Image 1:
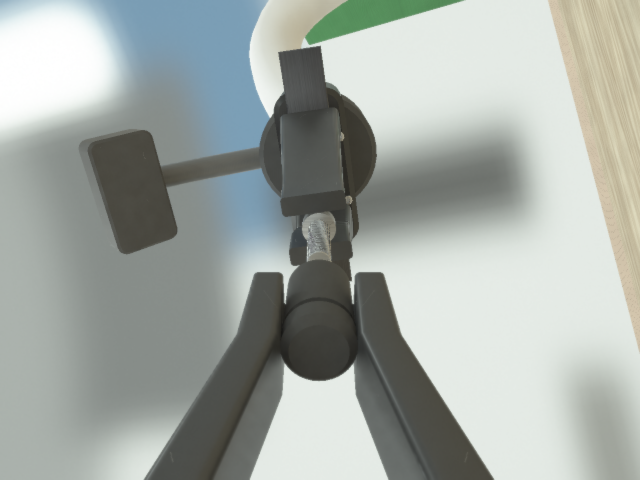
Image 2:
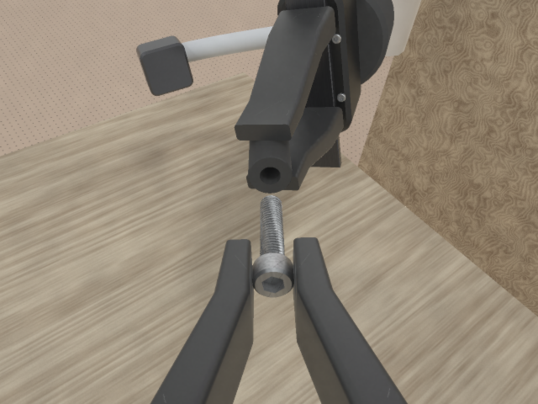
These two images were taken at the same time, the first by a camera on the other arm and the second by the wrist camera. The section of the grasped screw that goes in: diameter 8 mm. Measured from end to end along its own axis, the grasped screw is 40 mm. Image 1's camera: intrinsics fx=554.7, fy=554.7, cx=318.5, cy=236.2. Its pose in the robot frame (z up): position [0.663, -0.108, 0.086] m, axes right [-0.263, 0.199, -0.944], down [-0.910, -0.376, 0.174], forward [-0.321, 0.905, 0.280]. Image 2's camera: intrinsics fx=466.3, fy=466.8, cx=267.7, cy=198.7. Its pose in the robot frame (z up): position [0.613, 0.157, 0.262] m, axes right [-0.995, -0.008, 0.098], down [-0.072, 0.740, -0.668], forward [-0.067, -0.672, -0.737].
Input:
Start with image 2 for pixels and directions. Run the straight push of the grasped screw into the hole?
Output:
Yes. It's lined up and straight, so slide it straight in.
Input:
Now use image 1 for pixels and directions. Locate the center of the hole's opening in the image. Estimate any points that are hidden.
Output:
[319, 288]
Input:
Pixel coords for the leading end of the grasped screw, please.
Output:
[319, 263]
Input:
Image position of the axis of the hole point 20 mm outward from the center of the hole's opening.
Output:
[319, 261]
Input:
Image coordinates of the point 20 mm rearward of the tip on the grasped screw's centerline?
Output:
[319, 241]
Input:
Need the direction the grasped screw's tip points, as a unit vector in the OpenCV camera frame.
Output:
[0.00, 0.33, -0.94]
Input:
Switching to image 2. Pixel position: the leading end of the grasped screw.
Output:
[270, 203]
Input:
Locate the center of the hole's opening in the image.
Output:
[270, 175]
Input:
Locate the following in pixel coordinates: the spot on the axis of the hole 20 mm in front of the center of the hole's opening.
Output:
[271, 206]
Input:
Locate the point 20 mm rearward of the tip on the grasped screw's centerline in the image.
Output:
[272, 240]
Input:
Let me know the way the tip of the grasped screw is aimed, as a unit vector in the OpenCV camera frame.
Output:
[-0.01, -0.59, 0.81]
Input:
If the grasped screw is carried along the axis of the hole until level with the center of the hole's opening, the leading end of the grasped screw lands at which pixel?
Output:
[270, 175]
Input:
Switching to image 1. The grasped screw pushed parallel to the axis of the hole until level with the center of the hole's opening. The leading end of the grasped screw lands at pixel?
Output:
[319, 288]
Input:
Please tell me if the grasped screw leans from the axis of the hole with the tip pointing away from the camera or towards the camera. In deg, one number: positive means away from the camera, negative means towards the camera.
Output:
0.0
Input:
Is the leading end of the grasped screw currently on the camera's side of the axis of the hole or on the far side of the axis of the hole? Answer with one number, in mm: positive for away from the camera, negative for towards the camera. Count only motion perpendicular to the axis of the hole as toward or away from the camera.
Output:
0.0
